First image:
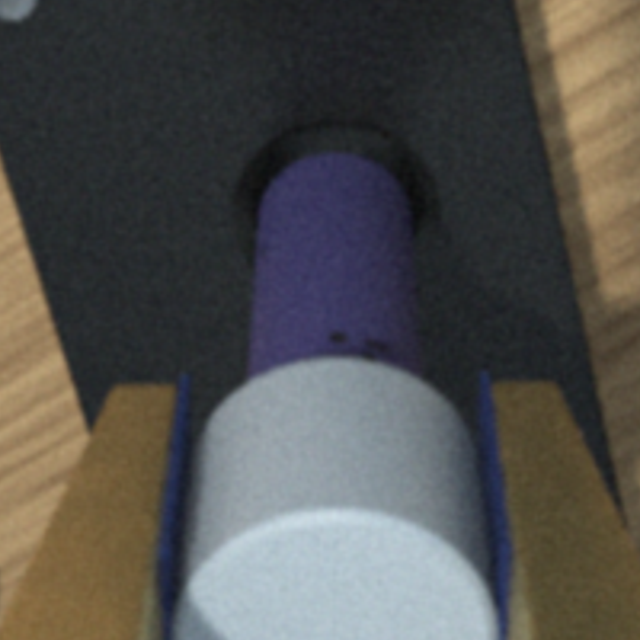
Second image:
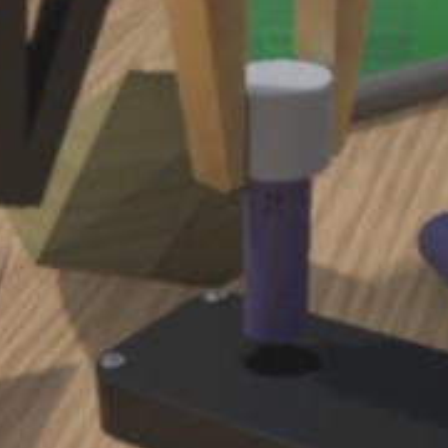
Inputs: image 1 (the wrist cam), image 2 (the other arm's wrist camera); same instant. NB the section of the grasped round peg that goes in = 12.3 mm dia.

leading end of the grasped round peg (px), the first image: (335, 220)
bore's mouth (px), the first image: (336, 213)
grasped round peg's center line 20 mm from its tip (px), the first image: (335, 363)
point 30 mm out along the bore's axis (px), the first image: (328, 430)
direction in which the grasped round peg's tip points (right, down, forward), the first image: [-0.03, -0.35, 0.94]
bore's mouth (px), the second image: (283, 355)
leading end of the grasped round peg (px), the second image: (275, 328)
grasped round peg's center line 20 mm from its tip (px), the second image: (277, 230)
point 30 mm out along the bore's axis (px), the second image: (283, 207)
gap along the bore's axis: 5 mm
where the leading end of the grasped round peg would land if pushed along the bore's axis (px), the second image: (276, 351)
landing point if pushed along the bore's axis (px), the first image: (336, 191)
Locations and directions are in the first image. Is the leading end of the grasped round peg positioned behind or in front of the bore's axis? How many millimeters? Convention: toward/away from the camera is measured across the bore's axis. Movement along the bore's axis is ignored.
2 mm in front
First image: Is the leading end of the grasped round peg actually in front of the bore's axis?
yes
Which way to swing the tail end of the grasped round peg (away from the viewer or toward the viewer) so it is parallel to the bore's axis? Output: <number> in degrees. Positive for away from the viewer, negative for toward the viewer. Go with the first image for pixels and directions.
-0.5
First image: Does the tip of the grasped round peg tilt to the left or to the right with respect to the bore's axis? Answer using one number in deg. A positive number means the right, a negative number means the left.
-1.1
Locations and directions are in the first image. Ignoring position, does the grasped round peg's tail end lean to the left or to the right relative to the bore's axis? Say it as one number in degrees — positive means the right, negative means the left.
1.1
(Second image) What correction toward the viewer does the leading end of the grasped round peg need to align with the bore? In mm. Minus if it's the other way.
2
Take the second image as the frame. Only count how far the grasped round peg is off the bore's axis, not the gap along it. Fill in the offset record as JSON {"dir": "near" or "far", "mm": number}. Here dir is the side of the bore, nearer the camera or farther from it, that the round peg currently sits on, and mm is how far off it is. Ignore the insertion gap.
{"dir": "far", "mm": 2}
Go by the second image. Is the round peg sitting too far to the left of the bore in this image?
Yes
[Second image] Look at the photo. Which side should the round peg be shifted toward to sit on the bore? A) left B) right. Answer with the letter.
B
